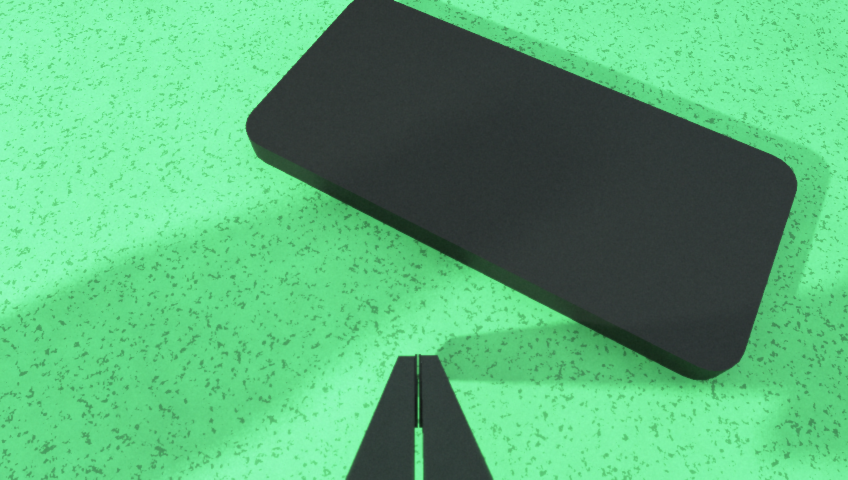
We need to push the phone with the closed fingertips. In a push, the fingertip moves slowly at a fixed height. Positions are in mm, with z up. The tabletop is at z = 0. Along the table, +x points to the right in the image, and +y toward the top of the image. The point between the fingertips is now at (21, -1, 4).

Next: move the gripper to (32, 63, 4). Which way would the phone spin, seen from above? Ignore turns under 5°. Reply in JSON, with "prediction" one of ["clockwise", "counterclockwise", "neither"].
{"prediction": "clockwise"}

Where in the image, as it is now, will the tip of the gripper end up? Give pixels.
(455, 157)

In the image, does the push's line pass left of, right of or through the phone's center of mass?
Left of it
